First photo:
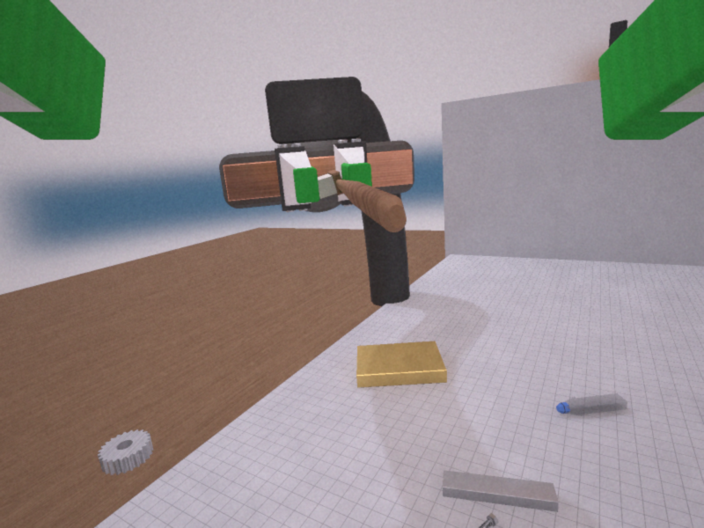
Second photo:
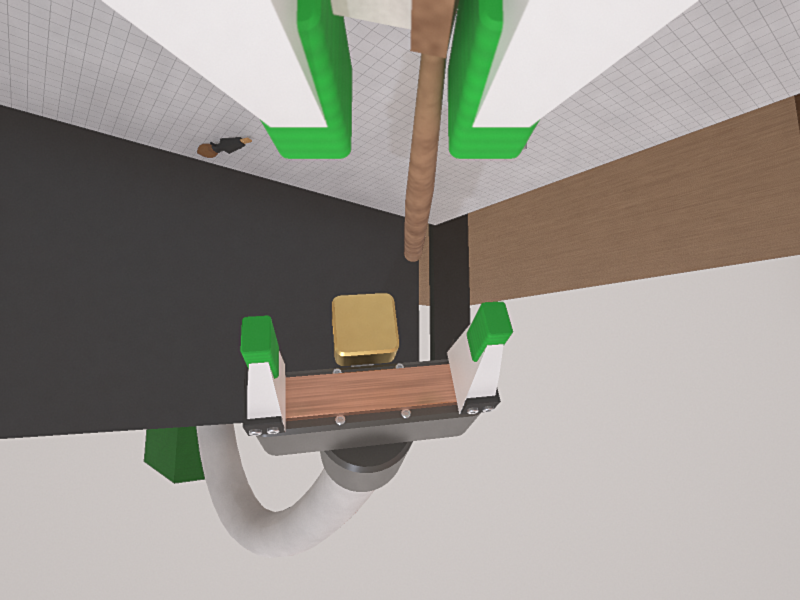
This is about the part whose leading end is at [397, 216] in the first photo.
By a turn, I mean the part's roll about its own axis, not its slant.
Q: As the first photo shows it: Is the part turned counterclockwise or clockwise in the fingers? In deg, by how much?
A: 12.6° counterclockwise
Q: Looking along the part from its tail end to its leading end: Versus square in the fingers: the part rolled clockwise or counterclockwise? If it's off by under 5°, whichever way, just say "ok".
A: clockwise
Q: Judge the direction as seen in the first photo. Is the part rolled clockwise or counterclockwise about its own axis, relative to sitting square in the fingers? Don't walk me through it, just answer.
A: counterclockwise
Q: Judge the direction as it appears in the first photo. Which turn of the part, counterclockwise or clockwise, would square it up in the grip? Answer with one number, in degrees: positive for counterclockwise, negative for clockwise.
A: -12.6
